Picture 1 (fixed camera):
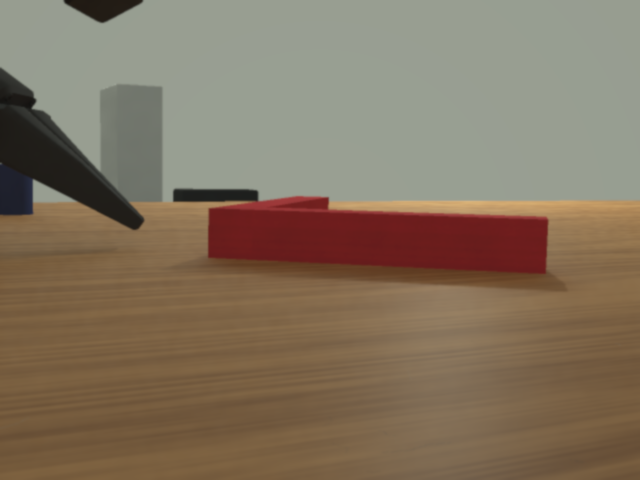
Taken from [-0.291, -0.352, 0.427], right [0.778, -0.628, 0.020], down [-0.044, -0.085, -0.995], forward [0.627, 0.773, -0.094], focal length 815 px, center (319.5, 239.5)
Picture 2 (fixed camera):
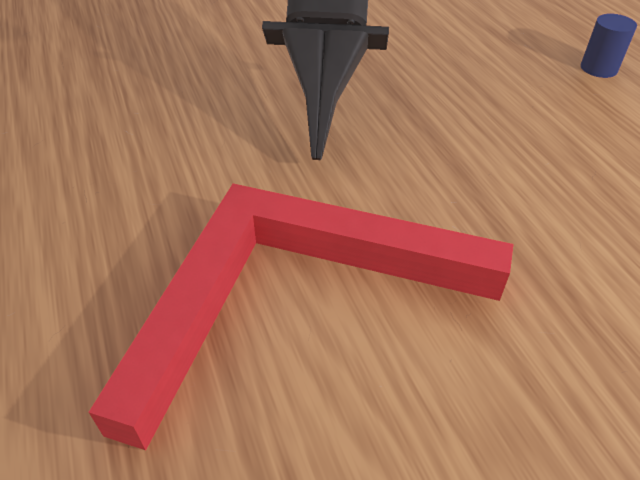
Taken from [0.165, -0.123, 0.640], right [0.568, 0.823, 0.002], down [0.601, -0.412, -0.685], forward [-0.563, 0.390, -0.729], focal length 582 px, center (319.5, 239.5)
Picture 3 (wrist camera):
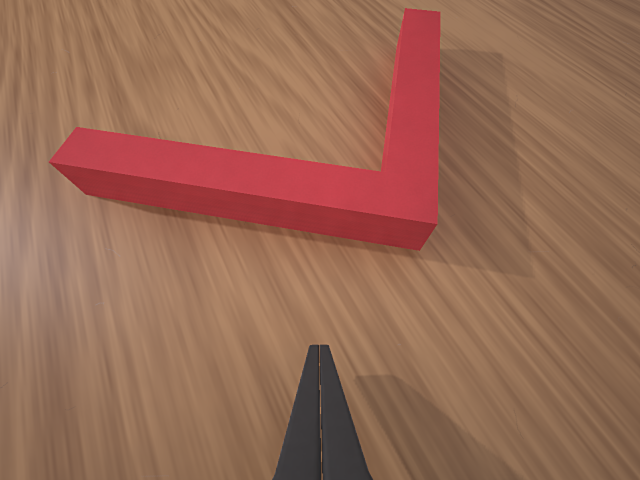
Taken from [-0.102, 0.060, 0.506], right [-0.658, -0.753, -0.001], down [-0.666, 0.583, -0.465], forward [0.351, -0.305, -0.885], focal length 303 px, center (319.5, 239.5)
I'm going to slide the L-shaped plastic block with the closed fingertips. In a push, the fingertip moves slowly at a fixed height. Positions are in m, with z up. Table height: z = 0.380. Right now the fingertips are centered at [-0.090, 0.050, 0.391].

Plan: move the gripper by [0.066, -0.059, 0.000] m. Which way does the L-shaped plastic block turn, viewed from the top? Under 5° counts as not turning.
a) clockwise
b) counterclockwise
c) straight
c

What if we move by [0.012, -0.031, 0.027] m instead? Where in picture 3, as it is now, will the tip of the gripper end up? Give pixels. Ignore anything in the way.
[367, 243]
